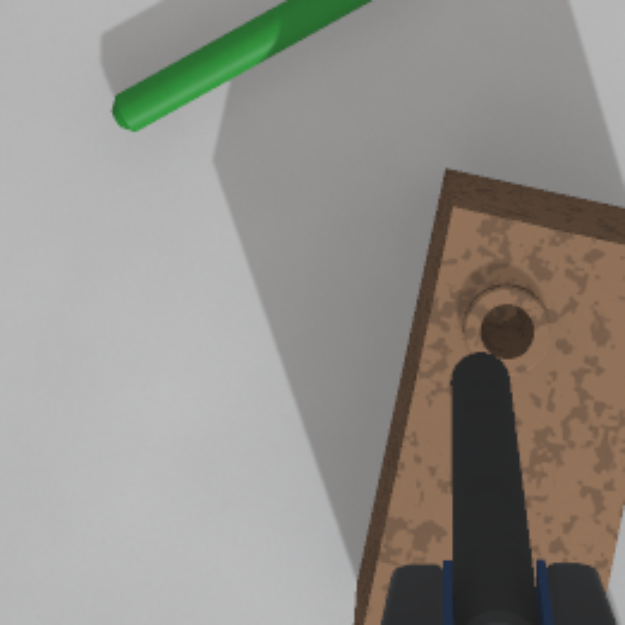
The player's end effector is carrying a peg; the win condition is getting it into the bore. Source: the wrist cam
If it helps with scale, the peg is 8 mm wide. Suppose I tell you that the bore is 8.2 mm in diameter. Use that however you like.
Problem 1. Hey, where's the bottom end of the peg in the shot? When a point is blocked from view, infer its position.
[480, 380]
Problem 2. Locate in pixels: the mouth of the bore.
[507, 331]
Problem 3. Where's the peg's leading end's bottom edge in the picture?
[480, 404]
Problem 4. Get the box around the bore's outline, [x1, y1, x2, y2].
[480, 304, 534, 359]
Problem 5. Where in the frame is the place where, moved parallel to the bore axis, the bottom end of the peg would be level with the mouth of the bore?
[472, 334]
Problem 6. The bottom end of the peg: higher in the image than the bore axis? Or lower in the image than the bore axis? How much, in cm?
lower, 0.04 cm
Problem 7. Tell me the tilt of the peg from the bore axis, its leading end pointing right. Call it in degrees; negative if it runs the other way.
2
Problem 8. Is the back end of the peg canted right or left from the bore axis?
left
